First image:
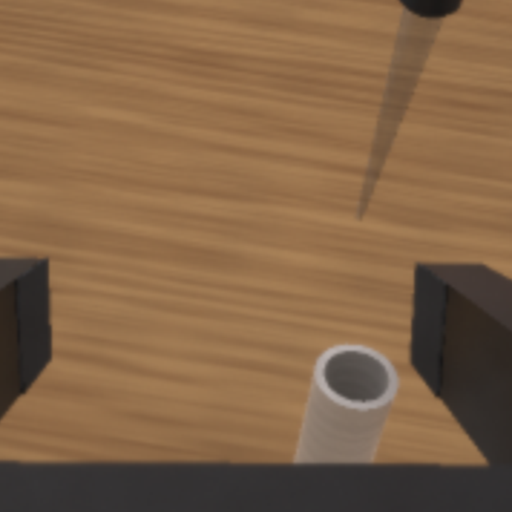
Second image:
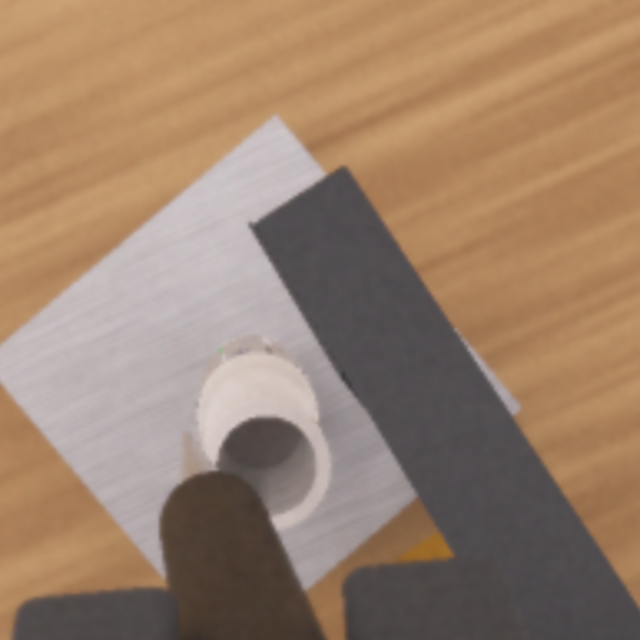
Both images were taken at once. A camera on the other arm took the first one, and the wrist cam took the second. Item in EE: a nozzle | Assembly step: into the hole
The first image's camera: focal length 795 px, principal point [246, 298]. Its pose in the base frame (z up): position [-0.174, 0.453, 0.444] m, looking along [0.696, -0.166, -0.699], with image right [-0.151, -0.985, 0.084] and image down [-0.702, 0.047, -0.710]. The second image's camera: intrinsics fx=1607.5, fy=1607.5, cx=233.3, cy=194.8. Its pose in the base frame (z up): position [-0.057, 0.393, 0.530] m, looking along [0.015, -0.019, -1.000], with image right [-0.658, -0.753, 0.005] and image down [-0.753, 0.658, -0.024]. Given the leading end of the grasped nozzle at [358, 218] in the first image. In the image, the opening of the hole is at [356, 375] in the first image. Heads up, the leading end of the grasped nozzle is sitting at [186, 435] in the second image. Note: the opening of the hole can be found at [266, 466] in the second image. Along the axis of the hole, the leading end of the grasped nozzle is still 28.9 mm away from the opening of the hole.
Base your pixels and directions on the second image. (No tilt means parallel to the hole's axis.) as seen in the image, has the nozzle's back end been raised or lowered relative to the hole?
it's been lowered.
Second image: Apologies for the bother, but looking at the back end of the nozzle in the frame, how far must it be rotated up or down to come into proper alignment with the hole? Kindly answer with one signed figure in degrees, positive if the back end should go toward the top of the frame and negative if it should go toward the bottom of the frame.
+3°
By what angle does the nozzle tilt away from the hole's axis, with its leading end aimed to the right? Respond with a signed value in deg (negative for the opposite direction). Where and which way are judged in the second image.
-4
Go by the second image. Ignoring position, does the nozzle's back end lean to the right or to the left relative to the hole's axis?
right
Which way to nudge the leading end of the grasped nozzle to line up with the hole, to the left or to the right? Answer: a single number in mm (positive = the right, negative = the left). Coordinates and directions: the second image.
9.2
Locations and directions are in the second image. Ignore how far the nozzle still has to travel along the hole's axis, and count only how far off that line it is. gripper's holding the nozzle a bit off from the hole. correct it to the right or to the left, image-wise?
to the right
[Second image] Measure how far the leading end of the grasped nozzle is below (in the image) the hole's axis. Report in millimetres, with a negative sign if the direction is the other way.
-7.4
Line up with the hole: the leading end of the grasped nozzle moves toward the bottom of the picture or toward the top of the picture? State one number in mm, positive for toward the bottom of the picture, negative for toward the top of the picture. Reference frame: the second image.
7.4
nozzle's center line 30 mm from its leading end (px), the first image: [405, 69]
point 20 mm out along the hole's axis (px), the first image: [377, 301]
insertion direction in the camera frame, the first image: [-0.08, 0.71, 0.70]
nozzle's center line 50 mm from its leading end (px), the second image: [222, 553]
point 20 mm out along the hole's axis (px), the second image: [271, 492]
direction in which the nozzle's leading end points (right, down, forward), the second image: [-0.08, -0.03, 1.00]
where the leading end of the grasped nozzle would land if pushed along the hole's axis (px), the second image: [192, 406]
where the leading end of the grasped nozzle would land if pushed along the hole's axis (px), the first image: [332, 331]
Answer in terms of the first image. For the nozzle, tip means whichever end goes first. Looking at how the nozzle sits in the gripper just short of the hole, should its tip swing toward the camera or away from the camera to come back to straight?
Its tip should swing 4° toward the camera.
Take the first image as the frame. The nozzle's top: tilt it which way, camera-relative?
Away from the camera.
